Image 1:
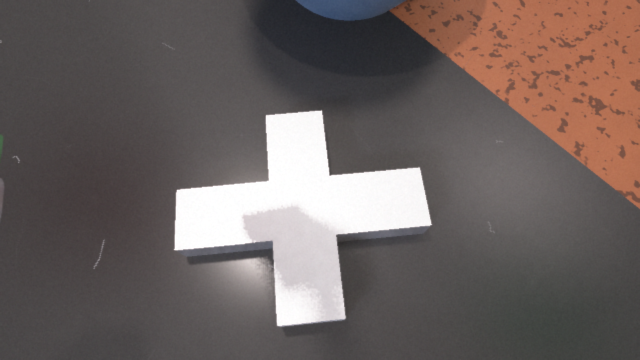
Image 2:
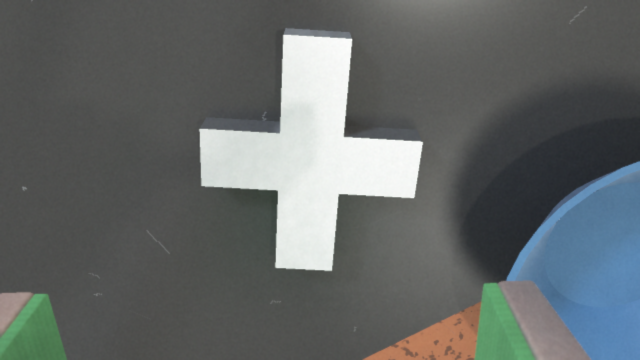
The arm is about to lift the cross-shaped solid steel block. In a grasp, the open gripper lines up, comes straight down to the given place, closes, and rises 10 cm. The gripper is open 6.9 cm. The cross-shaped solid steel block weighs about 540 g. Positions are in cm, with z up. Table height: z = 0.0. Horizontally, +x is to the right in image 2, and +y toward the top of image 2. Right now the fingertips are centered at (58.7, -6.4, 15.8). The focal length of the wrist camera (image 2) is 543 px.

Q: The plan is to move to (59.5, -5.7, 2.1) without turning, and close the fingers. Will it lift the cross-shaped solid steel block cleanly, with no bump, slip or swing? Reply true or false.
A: false

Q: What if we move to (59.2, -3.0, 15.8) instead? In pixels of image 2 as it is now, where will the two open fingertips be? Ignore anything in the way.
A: (50, 162) and (538, 149)

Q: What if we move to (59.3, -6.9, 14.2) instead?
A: (136, 313) and (482, 305)

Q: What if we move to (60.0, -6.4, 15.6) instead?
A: (147, 341) and (550, 332)

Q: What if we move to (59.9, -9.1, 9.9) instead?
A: (211, 276) and (451, 271)

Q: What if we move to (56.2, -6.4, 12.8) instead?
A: (8, 252) and (323, 244)
